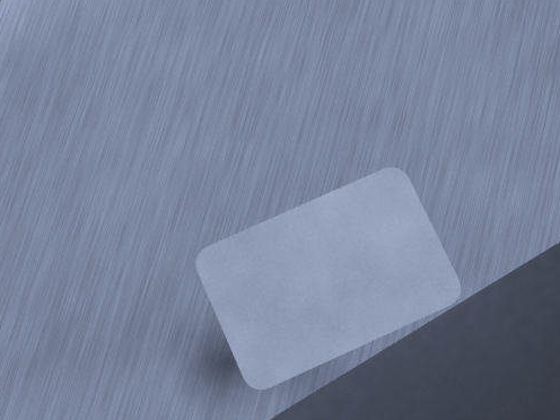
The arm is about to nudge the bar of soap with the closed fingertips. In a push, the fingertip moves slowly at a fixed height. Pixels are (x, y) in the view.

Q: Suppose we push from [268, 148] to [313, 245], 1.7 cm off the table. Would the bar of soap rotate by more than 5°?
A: No
